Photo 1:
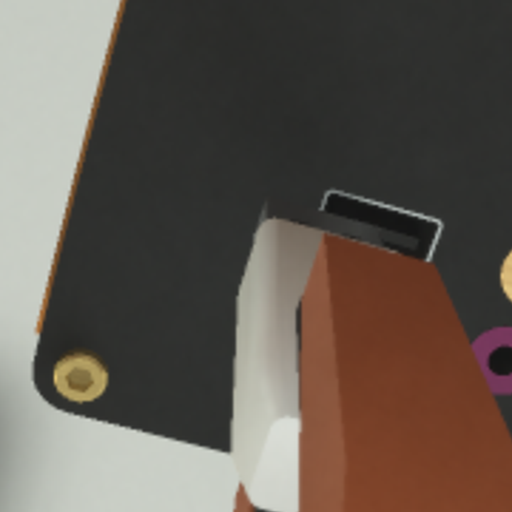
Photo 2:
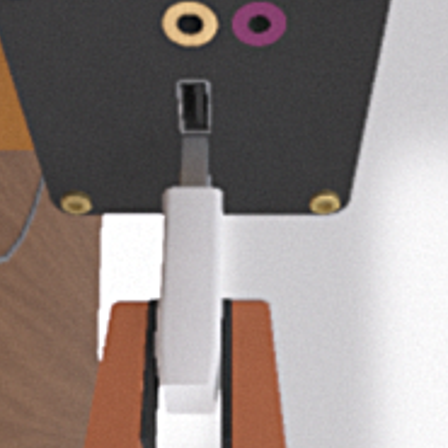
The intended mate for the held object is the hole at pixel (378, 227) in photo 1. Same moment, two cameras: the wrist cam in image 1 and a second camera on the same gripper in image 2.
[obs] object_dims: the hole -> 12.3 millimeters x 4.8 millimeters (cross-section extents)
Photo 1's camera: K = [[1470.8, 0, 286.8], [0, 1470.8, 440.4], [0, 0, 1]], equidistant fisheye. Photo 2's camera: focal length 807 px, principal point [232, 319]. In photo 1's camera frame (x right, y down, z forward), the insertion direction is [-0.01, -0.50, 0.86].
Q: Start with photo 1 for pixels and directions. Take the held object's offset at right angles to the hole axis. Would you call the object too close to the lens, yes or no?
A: Yes
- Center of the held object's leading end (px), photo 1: [317, 230]
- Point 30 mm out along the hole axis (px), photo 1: [400, 355]
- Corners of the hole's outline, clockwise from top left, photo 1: [329, 191], [440, 223], [425, 263], [315, 232]
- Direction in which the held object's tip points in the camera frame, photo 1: [-0.01, -0.50, 0.86]
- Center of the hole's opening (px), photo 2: [194, 108]
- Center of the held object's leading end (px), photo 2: [195, 158]
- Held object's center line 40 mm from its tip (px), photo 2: [190, 354]
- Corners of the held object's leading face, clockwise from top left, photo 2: [181, 135], [207, 135], [209, 179], [185, 179]
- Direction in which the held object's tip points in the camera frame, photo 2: [0.00, -0.87, 0.49]
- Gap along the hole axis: 5.6 mm
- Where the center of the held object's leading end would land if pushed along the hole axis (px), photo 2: [196, 134]
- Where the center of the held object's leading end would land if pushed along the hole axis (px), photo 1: [315, 210]
